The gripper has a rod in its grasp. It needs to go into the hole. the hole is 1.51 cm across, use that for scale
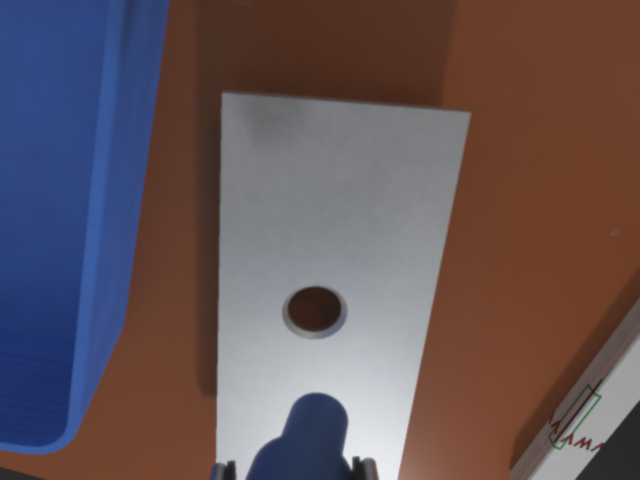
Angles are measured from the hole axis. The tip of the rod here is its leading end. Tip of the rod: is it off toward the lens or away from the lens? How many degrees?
Away from the lens, 13.2°
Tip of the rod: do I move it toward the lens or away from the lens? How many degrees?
Toward the lens, 13.2°
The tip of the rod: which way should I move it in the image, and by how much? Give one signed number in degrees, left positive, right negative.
9.7°
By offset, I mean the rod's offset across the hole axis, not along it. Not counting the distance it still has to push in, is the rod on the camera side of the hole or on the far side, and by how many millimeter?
On the far side, 11.3 mm.
